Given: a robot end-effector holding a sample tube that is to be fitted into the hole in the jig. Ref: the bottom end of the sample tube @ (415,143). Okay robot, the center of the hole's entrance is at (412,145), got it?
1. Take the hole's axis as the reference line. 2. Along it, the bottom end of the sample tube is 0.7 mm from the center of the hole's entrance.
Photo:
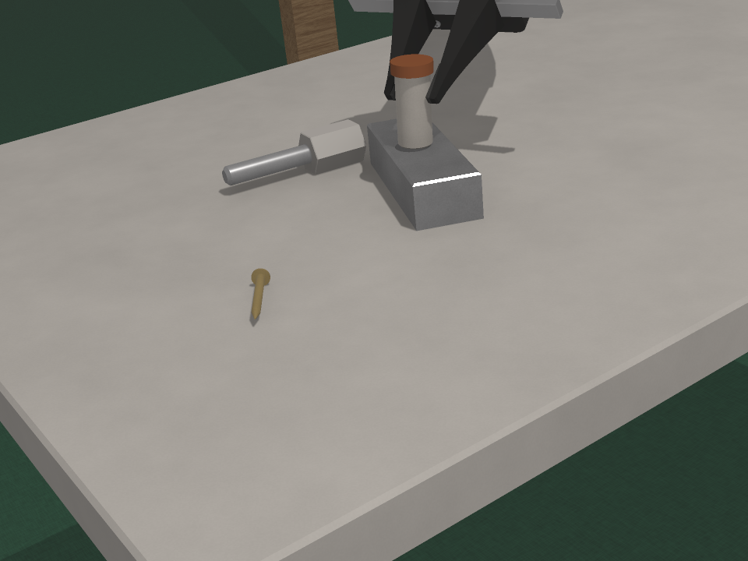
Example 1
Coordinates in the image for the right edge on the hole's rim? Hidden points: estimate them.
(430,144)
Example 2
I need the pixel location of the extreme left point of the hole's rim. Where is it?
(395,147)
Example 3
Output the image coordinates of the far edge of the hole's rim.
(412,139)
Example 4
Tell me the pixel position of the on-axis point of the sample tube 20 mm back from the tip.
(413,109)
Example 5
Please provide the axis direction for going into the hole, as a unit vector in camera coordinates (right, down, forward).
[0.10, 0.89, 0.45]
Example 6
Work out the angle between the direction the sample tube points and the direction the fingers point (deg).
54.6
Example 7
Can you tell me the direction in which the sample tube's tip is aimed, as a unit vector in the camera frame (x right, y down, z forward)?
[0.06, 0.88, 0.47]
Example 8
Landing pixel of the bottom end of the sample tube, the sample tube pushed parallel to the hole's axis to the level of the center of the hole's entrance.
(415,144)
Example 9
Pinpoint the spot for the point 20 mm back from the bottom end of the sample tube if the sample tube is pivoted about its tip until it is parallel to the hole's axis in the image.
(412,109)
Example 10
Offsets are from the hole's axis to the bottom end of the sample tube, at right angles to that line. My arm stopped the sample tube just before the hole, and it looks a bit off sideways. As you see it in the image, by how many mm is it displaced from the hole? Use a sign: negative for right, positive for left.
-2 mm
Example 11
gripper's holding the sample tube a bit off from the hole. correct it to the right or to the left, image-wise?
to the left
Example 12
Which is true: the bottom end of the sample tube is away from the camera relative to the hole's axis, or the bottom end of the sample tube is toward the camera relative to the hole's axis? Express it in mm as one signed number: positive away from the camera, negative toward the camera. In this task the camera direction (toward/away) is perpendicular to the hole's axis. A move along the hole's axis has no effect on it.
1
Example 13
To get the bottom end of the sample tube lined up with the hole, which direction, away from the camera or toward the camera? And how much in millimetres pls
1 mm toward
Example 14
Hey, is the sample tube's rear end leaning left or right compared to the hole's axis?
right
